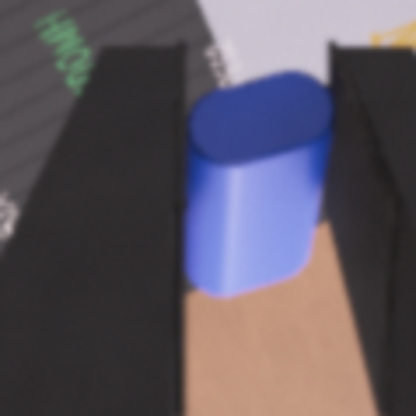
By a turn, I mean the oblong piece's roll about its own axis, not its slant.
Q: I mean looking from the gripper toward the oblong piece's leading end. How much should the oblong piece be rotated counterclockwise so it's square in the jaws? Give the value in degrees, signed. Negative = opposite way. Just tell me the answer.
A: -18
